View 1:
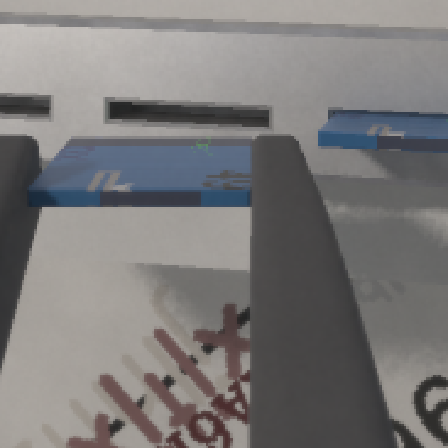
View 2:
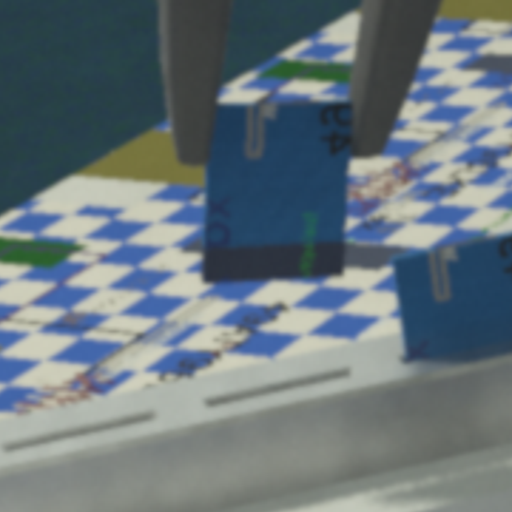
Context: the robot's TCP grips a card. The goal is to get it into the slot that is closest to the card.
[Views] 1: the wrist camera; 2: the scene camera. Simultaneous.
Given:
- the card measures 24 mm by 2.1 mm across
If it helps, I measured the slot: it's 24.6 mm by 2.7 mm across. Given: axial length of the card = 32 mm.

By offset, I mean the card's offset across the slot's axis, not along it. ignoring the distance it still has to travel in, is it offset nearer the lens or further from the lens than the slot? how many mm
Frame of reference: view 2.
nearer the lens, 1.5 mm

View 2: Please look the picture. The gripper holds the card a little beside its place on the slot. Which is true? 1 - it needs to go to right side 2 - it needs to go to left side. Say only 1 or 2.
2

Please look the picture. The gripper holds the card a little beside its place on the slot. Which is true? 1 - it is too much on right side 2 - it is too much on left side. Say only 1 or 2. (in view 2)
1

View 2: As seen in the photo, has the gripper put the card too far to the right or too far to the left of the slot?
It has put it too far to the right.

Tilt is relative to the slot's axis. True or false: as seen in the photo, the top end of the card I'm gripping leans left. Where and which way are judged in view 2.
False

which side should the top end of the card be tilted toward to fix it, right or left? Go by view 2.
left

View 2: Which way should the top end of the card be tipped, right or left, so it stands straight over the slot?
It should be tipped left.
